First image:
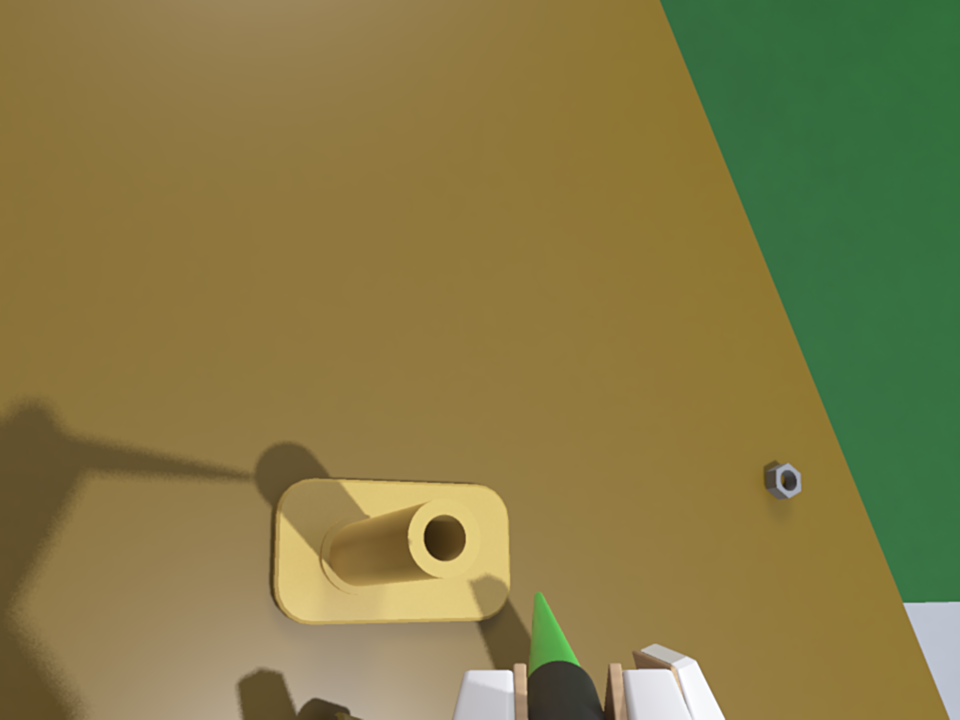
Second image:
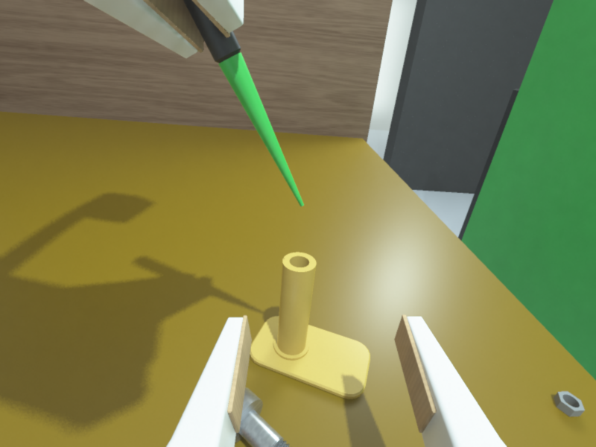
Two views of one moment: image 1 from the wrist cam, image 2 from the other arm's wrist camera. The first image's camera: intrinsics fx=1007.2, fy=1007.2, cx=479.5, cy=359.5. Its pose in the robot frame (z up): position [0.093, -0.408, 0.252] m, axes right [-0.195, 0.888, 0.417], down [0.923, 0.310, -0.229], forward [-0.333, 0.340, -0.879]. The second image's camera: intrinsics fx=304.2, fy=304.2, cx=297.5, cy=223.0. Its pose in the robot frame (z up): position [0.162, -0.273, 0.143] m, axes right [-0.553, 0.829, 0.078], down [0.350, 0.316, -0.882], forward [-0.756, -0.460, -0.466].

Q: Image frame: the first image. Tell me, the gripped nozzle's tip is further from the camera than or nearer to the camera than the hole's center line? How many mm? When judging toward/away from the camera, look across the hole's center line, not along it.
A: 1.3 mm further
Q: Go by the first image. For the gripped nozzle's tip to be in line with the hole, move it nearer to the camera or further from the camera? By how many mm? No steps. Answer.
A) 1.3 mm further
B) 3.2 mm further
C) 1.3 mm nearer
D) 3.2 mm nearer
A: C
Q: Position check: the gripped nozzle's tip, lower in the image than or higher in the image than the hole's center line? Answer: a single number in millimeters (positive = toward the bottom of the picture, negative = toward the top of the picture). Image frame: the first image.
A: +12.6
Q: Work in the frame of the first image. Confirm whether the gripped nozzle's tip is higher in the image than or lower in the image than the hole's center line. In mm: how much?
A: 12.6 mm lower
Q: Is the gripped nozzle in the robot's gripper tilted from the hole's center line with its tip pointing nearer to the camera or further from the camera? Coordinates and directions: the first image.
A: Further
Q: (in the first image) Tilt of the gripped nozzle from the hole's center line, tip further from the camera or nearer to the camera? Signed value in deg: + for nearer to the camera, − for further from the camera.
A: -27
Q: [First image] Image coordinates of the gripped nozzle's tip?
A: [538, 596]
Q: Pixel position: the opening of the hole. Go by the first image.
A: [444, 537]
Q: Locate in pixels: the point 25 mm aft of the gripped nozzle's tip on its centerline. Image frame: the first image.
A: [546, 632]
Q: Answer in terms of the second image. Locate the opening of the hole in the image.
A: [299, 261]
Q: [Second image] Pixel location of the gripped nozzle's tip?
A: [302, 205]
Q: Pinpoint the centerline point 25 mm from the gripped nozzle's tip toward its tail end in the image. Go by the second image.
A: [273, 146]
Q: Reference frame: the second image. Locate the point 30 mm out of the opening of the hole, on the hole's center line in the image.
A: [305, 203]
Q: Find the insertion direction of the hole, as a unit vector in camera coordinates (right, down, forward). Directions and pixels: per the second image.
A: [-0.08, 0.88, 0.47]
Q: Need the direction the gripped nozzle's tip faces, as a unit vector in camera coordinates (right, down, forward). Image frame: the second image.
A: [0.40, 0.78, 0.48]
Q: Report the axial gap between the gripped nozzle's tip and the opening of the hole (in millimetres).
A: 34.9
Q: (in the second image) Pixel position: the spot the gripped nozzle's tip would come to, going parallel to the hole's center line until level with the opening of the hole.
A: [295, 278]
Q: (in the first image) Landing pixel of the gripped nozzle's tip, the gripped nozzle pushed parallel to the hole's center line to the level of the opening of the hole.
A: [457, 600]
